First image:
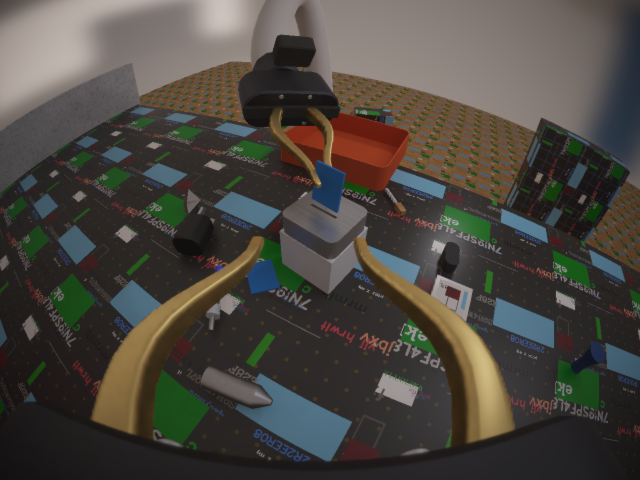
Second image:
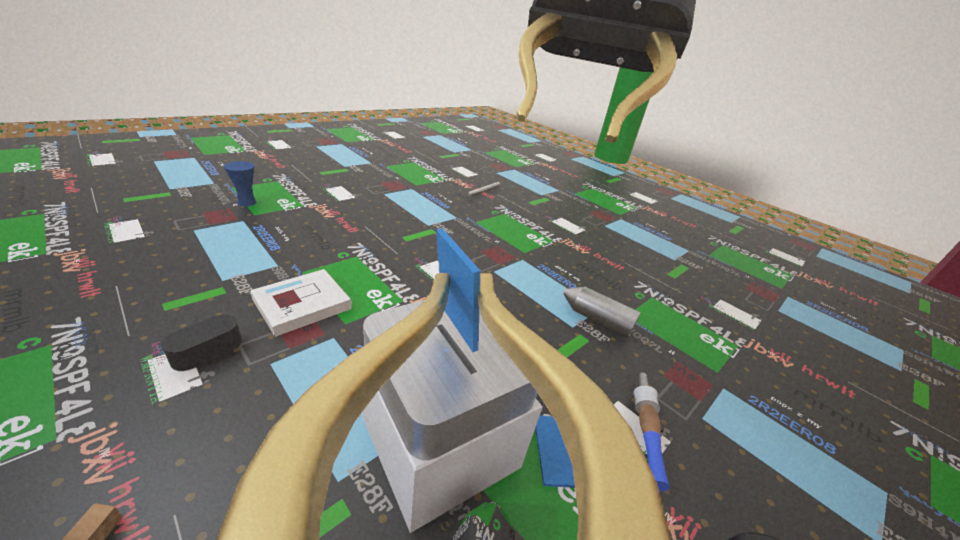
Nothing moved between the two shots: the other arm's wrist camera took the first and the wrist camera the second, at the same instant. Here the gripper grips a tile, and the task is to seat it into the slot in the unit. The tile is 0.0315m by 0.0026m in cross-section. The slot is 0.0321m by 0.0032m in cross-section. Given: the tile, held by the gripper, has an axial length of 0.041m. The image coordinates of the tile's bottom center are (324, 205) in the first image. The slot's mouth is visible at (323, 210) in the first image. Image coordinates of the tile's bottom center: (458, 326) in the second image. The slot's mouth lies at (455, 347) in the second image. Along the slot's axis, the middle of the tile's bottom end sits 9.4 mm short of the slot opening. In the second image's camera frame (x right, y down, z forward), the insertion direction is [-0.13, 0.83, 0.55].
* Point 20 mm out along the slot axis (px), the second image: (460, 312)
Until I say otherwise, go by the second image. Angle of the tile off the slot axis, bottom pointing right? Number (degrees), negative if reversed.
+6
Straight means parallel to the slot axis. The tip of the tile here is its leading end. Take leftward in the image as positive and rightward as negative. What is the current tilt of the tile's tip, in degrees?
-6°
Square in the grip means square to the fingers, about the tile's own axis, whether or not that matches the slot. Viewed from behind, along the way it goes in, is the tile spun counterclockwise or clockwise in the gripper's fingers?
counterclockwise
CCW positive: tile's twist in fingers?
+28°
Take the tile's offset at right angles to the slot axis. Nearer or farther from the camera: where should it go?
nearer
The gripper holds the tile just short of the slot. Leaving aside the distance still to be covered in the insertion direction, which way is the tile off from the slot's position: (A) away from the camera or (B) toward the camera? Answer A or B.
A
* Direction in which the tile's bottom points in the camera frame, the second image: [-0.02, 0.79, 0.61]
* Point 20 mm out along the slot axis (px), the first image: (324, 194)
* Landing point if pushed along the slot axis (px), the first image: (324, 212)
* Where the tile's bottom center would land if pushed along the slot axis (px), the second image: (456, 342)
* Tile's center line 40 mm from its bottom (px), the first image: (330, 167)
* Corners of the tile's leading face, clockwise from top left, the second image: (440, 305), (445, 304), (478, 350), (472, 353)
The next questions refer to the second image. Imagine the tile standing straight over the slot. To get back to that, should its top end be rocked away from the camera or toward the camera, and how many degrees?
Away from the camera, 4 degrees.
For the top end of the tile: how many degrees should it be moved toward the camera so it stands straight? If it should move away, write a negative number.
-4°
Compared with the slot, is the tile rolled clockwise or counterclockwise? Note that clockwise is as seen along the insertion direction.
Clockwise
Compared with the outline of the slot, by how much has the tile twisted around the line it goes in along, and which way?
Clockwise, 3°.
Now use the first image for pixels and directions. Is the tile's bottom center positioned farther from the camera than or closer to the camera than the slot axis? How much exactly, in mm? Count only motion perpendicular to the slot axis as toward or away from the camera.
Closer, 2.9 mm
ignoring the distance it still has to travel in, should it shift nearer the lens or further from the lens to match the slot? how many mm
further from the lens, 2.9 mm
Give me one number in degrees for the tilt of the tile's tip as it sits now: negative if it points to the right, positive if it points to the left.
+5°
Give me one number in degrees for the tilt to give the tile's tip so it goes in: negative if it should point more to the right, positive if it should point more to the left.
-5°
